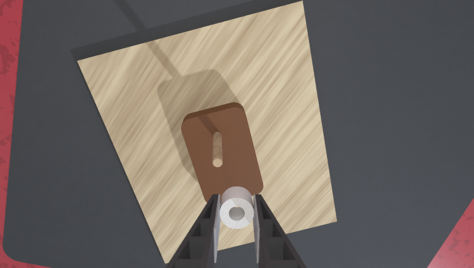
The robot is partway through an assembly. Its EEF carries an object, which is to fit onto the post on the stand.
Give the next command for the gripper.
Swing the object's tail end 3° to the right and 7° further from the camera, pivoting on its leading end. Shift the object 9.3 mm to the left and 6.1 mm nearer to the camera. Then slide it straight on.
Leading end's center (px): (236, 200)
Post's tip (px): (217, 162)
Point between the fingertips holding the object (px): (236, 208)
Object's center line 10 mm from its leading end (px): (236, 210)
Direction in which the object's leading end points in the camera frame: [0.00, -0.24, 0.97]
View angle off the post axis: 26°
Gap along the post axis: 32.2 mm
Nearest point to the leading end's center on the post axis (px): (217, 191)
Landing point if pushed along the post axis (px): (233, 171)
